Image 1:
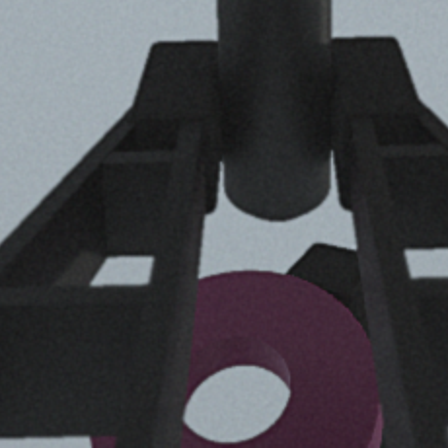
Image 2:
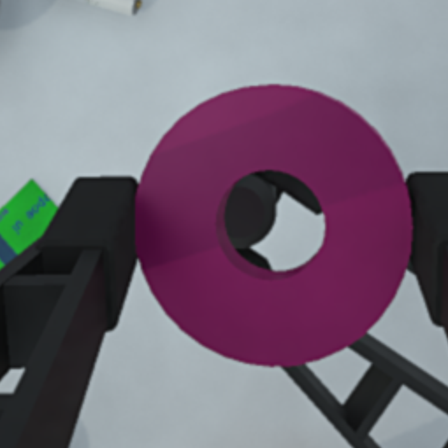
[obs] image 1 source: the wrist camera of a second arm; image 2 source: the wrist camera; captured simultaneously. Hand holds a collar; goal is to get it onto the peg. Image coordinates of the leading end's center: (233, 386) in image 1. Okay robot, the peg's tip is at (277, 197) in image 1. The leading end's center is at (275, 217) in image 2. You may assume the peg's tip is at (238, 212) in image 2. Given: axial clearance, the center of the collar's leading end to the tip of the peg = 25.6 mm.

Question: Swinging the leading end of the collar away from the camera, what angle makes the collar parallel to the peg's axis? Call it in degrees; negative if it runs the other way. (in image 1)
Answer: 6.0

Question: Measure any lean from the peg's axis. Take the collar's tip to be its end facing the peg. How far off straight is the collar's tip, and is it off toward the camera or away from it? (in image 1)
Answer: 6.0°, toward the camera

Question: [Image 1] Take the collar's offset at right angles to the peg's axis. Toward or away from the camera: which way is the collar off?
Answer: Toward the camera

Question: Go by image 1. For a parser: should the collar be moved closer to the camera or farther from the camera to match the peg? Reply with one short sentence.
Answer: It should be moved farther from the camera.

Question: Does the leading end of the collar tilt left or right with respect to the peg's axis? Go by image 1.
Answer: left

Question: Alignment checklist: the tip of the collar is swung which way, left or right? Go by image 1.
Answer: left

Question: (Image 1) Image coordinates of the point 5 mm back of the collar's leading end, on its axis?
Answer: (238, 413)

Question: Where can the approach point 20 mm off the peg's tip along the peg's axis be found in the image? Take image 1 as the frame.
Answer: (279, 330)

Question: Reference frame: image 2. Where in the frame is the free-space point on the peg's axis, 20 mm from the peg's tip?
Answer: (233, 232)

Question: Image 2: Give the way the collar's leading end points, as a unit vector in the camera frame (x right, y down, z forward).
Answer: [0.14, 0.03, 0.99]

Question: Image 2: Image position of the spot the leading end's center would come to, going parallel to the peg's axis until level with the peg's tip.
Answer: (275, 194)

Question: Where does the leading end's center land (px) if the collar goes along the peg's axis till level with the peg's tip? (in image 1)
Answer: (227, 217)

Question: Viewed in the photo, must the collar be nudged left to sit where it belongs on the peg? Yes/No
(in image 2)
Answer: Yes
